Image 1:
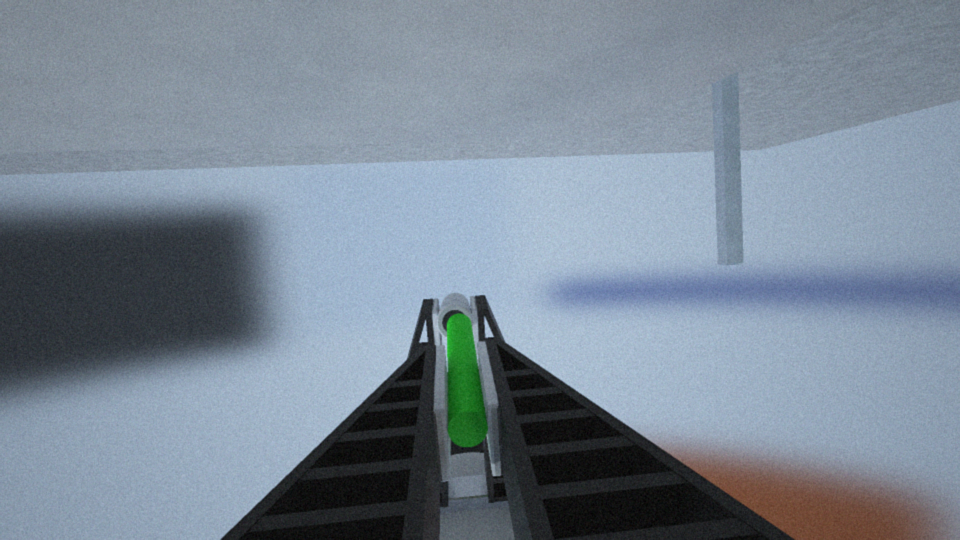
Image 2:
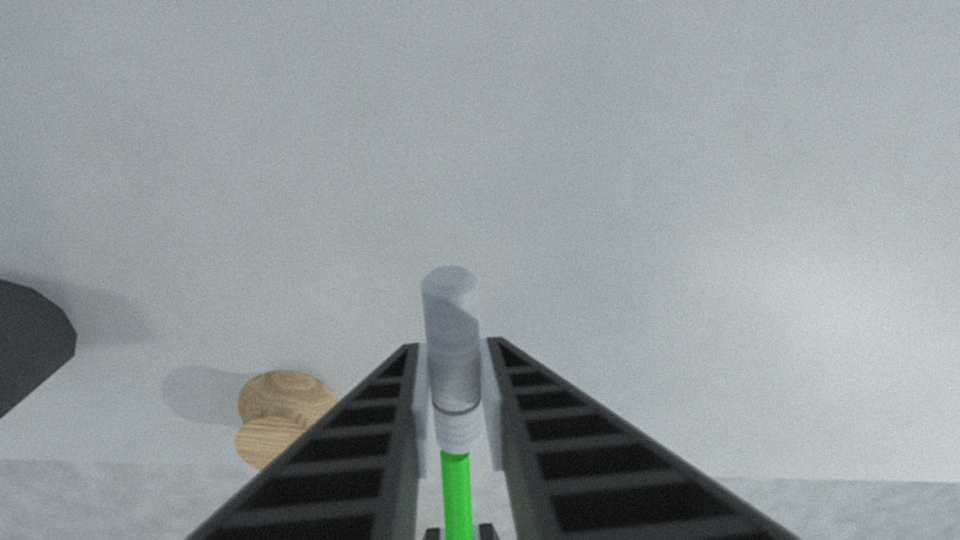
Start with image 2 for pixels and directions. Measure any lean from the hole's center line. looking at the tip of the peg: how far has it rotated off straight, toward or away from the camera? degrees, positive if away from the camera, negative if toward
+12°
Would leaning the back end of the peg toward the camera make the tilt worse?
Yes
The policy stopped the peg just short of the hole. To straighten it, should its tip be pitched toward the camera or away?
Its tip should be pitched toward the camera.
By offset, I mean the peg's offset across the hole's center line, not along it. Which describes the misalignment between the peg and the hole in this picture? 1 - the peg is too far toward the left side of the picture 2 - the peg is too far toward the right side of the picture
1
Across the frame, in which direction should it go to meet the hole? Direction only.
right
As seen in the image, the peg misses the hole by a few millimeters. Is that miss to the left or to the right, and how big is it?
To the left, 1 mm
